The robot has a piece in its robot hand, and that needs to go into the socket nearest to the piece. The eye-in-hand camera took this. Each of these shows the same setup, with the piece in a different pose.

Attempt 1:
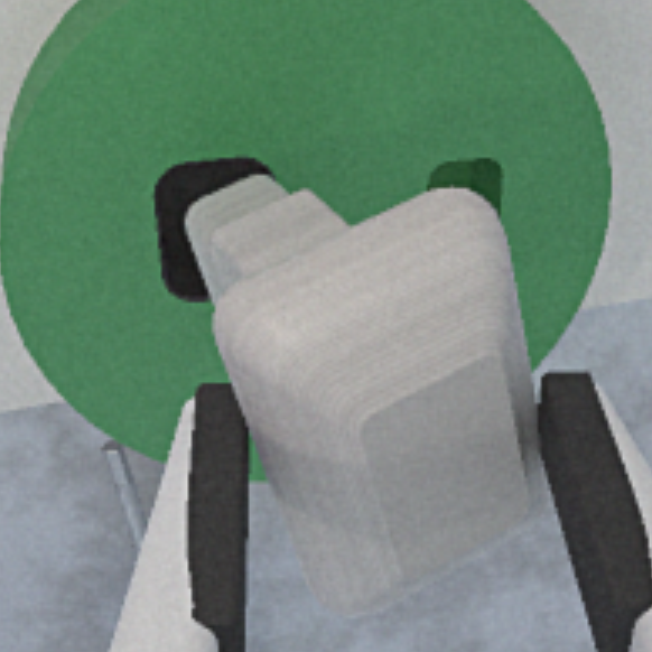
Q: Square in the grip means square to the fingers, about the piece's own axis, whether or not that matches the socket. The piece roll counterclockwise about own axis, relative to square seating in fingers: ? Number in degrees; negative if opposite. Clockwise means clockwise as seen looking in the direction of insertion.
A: 14.0
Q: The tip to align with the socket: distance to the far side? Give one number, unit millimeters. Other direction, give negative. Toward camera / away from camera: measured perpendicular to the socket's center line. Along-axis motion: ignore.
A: 4.2
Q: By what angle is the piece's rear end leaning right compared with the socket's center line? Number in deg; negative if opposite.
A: 14.8
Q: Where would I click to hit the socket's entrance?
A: (218, 232)
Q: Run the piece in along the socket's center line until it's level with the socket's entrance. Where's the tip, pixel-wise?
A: (234, 208)
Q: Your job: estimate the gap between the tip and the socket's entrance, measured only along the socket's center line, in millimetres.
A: 14.0 mm

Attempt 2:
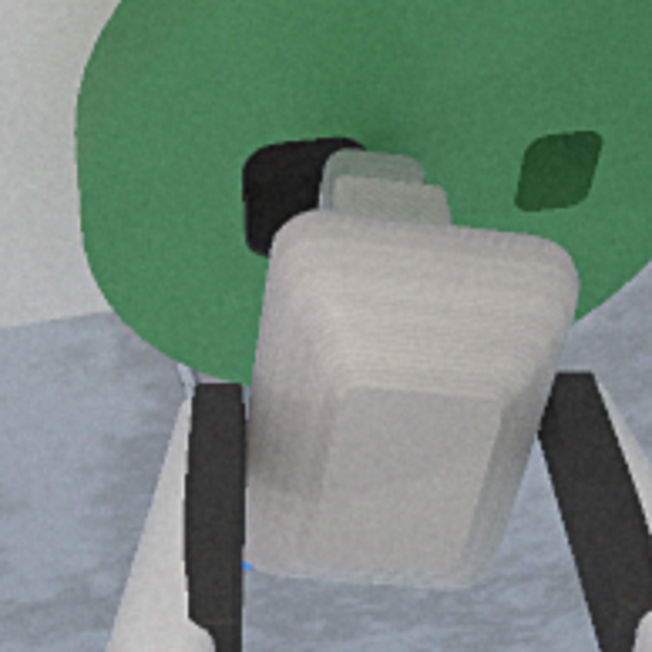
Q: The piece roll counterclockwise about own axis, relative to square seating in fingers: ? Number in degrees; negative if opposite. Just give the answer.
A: -9.5
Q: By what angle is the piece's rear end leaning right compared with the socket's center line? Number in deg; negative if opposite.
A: -4.0
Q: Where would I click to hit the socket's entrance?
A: (305, 200)
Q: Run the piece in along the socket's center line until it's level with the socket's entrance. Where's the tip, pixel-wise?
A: (359, 188)
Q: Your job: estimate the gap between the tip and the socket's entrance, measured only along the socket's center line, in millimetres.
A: 6.2 mm

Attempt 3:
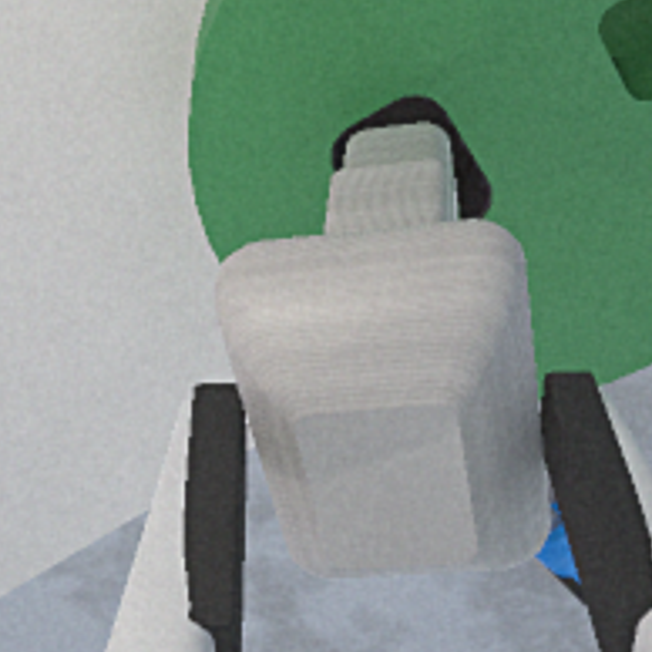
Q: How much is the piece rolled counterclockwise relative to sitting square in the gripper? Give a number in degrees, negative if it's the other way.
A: 9.8
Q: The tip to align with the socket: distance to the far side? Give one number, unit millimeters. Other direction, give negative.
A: 3.4
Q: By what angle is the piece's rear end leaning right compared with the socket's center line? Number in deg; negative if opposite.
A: -8.2
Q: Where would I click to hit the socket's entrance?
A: (412, 177)
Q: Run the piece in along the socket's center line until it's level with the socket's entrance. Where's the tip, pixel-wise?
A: (399, 164)
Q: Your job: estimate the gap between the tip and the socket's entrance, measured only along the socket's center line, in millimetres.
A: 8.1 mm

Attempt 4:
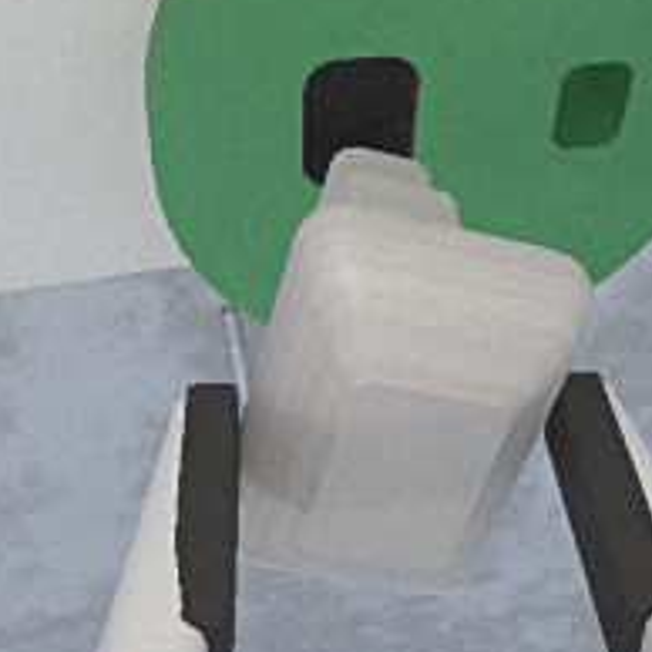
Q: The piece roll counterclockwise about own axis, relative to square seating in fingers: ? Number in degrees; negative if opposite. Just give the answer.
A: -16.1
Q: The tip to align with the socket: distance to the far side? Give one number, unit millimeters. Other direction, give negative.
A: 1.5
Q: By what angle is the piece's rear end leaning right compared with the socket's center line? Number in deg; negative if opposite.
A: -4.5
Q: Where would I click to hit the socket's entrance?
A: (359, 124)
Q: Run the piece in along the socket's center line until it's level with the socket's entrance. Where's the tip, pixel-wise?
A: (338, 125)
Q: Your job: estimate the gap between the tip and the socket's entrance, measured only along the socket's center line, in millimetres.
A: 27.6 mm

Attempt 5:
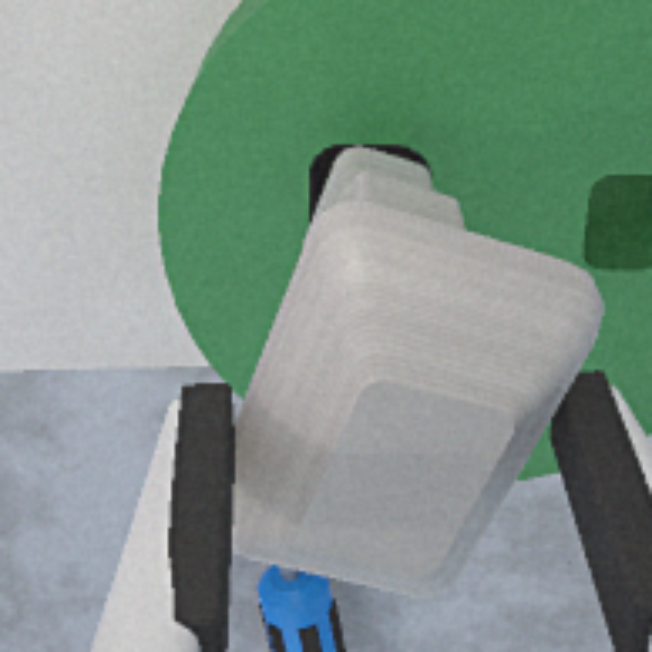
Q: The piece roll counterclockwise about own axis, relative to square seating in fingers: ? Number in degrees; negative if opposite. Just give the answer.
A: -20.4
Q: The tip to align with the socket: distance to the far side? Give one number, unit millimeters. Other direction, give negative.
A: 6.3
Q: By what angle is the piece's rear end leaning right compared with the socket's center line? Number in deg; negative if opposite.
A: 6.4
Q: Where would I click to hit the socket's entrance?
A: (369, 217)
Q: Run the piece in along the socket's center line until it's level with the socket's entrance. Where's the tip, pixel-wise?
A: (368, 187)
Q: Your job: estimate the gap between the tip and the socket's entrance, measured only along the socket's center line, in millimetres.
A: 10.0 mm

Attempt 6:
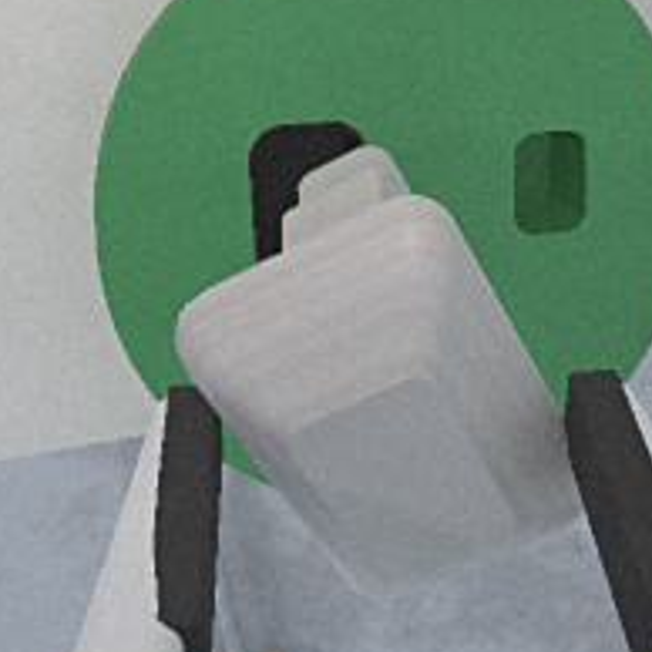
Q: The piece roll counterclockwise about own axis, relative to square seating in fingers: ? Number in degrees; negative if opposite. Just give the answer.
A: 27.8
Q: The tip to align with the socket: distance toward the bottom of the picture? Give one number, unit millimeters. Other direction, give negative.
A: 0.6
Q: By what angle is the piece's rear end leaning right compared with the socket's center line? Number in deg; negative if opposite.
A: -8.1
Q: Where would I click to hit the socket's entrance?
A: (311, 203)
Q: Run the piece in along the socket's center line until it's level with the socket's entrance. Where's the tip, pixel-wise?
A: (350, 198)
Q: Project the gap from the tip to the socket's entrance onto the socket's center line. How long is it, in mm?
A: Unclear when looking along the axis: roughly 2 to 26 mm. A side view would help.

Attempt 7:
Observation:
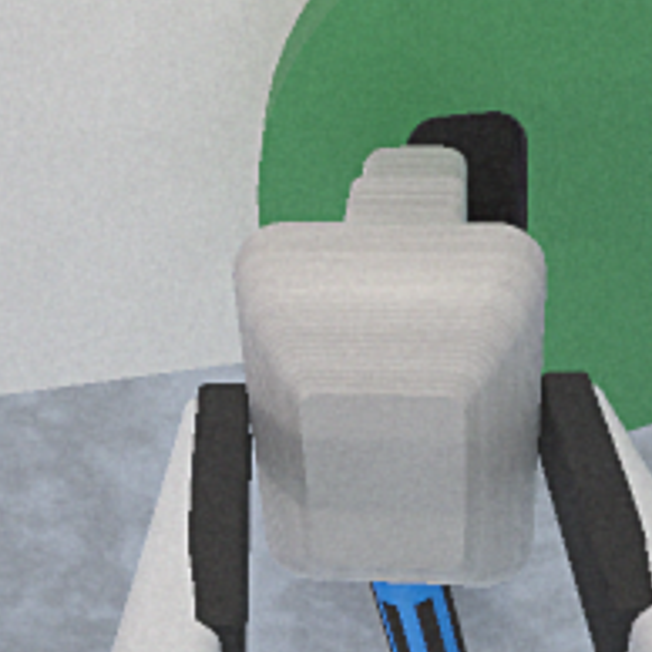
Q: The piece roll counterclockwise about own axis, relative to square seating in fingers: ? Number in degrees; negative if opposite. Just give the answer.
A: 2.8
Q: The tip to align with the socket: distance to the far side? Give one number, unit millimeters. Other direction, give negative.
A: 6.0
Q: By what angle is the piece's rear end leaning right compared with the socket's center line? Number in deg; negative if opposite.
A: -6.4
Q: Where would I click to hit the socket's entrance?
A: (467, 186)
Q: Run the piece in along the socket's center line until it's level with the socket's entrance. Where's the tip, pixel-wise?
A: (412, 167)
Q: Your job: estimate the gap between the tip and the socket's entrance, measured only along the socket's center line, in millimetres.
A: 15.9 mm

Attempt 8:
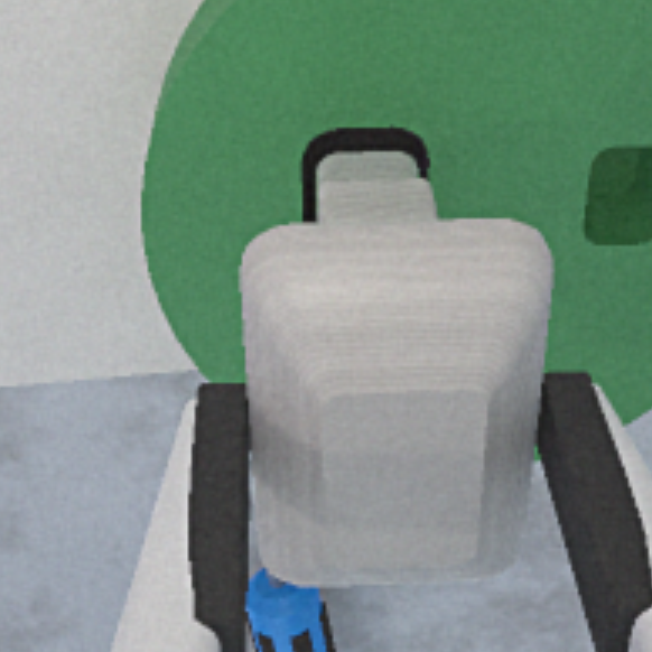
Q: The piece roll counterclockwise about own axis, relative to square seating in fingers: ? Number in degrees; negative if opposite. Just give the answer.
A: 0.0
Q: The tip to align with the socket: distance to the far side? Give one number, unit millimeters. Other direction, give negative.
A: 0.0
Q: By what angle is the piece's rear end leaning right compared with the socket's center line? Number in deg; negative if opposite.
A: 0.0
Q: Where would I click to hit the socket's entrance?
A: (365, 204)
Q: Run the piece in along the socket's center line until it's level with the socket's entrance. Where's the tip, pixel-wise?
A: (365, 204)
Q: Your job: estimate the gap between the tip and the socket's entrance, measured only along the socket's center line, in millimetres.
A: 3.3 mm
